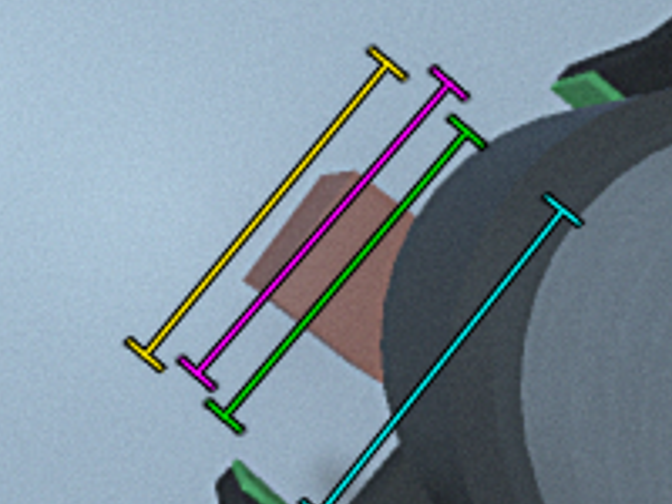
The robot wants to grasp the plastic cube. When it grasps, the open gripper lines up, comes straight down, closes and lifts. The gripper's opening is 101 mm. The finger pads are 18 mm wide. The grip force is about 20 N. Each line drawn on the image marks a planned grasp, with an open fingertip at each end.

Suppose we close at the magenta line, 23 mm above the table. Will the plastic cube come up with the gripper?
Yes
